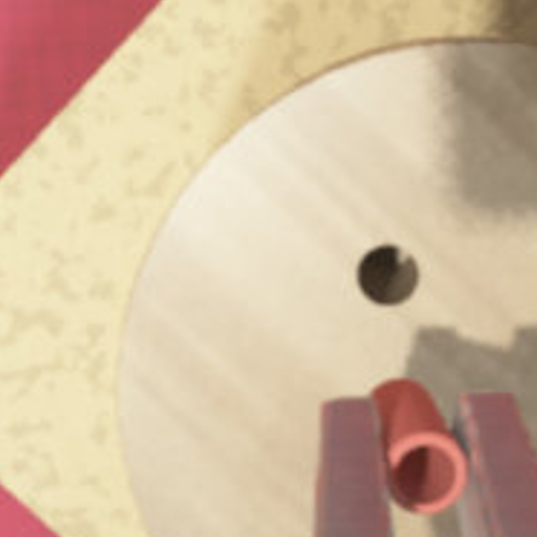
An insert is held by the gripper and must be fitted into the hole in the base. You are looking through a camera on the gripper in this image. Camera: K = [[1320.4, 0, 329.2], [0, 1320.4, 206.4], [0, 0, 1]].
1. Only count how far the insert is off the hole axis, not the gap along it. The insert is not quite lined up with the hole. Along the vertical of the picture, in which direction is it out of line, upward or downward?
Downward

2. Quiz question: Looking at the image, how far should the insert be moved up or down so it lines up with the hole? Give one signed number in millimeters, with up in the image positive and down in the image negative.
+9.5 mm

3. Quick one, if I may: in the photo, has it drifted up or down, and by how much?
Down, 9.5 mm

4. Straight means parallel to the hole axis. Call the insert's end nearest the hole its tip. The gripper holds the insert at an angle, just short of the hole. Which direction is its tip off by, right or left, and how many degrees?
Left, 6 degrees

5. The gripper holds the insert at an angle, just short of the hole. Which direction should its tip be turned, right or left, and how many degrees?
Right, 6 degrees

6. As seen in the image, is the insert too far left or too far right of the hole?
Too far right

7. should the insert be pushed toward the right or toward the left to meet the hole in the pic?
toward the left

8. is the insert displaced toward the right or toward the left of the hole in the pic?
toward the right
